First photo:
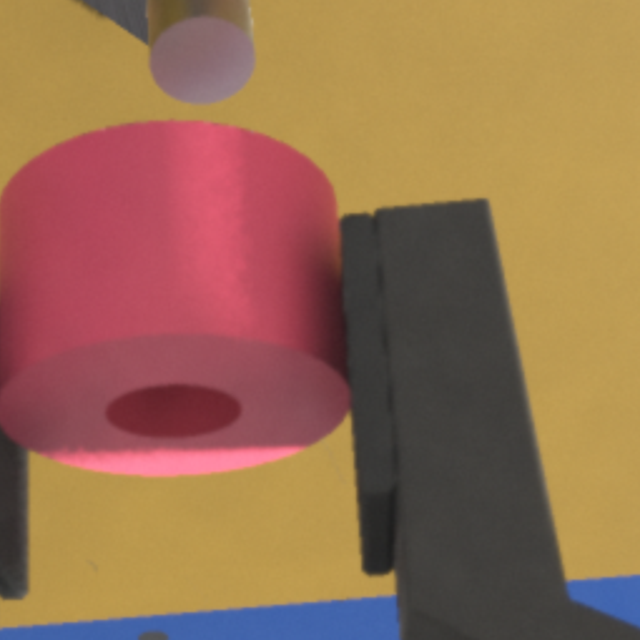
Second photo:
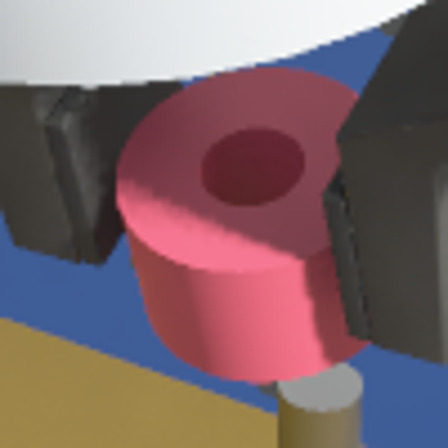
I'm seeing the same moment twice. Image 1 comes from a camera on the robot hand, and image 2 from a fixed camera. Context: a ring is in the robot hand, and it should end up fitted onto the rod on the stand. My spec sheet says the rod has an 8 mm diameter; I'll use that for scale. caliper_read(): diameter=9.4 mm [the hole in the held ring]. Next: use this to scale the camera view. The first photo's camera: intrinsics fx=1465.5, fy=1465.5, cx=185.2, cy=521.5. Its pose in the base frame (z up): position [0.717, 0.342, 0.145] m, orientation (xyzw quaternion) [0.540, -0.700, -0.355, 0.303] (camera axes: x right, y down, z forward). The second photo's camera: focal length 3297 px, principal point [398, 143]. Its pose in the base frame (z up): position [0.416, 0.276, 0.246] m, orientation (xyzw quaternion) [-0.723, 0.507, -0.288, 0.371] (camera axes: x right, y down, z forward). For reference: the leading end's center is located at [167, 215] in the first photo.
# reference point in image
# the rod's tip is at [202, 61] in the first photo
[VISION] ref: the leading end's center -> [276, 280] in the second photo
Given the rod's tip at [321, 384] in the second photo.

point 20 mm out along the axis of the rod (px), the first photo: [216, 254]
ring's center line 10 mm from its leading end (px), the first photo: [171, 342]
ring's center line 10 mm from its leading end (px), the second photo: [261, 207]
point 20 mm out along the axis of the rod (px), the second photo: [327, 210]
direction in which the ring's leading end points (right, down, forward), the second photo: [0.11, 0.68, 0.73]
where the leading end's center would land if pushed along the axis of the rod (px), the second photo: [273, 390]
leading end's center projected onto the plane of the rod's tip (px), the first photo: [161, 98]
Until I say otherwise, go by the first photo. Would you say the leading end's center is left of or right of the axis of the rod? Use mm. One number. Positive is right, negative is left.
-3.3
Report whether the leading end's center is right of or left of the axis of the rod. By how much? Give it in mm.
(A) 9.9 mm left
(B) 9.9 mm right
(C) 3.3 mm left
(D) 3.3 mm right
C
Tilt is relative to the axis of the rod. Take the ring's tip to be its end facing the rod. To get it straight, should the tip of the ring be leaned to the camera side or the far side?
Lean it 15.5° to the far side.
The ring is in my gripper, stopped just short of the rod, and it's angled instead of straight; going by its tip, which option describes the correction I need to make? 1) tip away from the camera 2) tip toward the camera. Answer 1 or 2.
1
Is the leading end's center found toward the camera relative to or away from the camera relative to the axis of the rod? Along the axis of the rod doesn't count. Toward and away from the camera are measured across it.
away
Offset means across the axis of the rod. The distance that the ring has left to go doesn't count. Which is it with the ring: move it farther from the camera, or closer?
Move it closer to the camera, 3.1 mm.
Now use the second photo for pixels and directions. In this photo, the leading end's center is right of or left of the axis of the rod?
left
